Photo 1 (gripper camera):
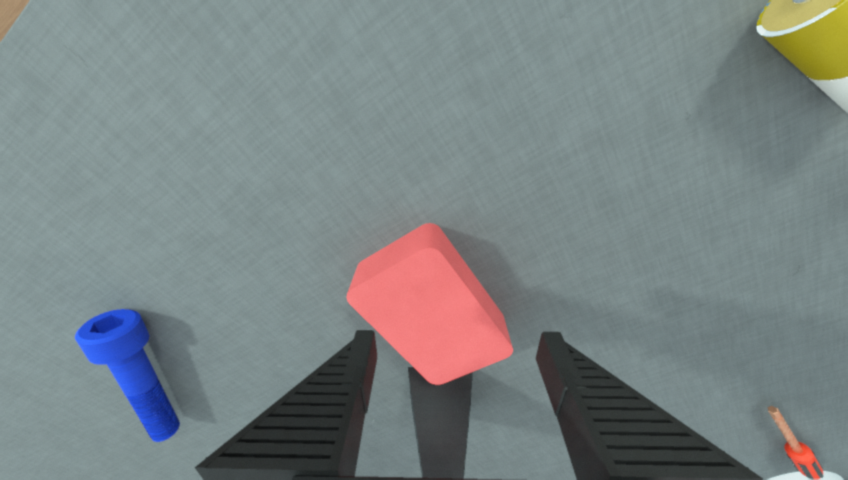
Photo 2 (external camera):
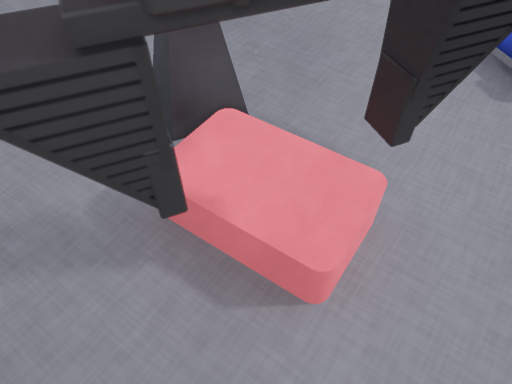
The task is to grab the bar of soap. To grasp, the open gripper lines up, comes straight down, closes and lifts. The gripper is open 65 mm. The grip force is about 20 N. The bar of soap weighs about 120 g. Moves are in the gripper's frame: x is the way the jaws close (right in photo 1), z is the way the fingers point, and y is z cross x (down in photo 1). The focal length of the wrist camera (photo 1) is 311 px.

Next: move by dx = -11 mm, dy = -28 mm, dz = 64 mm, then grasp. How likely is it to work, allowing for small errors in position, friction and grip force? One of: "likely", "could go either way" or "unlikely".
unlikely
